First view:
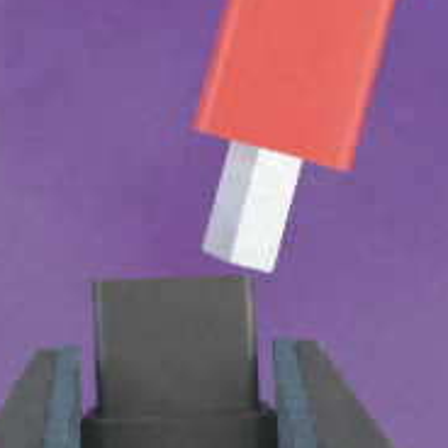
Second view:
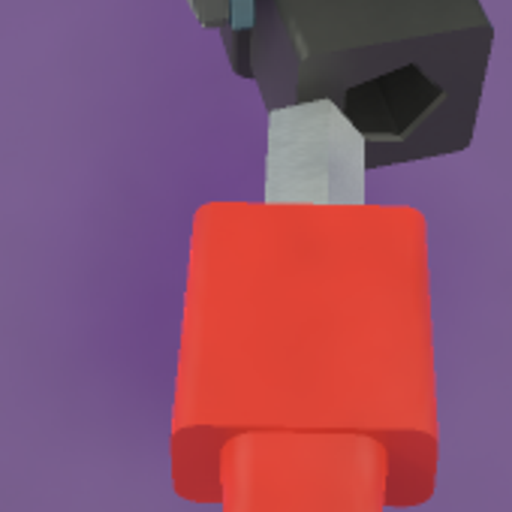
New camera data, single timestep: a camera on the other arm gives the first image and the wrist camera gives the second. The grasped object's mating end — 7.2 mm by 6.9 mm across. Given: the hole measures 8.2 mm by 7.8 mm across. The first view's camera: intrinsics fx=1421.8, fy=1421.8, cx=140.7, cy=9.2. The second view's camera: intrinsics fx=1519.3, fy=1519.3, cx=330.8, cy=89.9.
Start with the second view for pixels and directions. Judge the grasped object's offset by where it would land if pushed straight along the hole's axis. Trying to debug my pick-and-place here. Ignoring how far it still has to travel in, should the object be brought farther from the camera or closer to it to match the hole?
Farther

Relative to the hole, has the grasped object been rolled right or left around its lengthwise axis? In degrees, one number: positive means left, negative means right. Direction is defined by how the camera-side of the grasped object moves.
1

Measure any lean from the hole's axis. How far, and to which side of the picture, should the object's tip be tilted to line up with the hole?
14° to the left

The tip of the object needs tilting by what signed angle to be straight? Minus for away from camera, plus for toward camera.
+14°

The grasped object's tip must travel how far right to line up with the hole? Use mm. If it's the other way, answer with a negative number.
6.1

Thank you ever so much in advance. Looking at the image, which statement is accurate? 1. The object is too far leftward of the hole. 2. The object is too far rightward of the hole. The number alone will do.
1
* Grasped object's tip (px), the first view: [239, 261]
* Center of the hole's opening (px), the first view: [172, 278]
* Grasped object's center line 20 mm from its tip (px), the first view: [293, 61]
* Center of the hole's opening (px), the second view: [389, 106]
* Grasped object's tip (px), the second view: [311, 133]
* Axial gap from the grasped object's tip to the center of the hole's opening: 1.3 mm
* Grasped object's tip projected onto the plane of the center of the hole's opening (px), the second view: [306, 120]
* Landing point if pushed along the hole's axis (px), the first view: [240, 275]
